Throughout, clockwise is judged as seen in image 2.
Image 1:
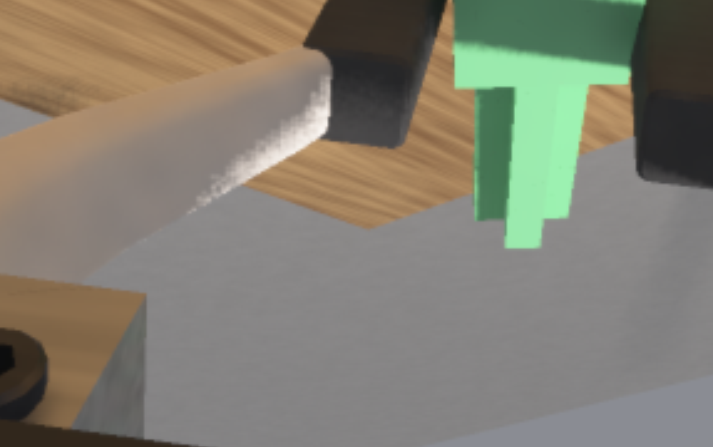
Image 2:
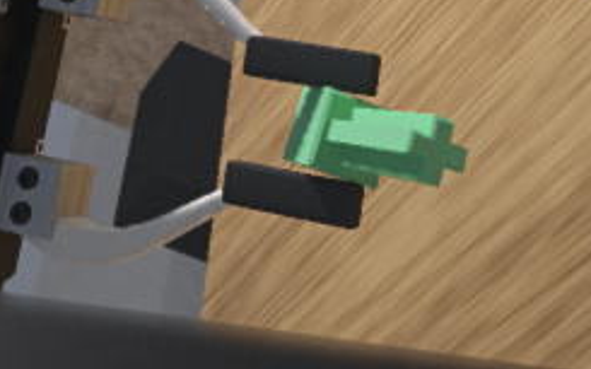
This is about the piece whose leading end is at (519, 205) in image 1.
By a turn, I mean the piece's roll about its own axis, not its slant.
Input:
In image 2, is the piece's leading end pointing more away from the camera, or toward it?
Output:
Toward
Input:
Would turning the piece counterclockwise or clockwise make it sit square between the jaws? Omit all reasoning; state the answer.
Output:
Counterclockwise
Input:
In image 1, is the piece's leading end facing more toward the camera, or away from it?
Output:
Away
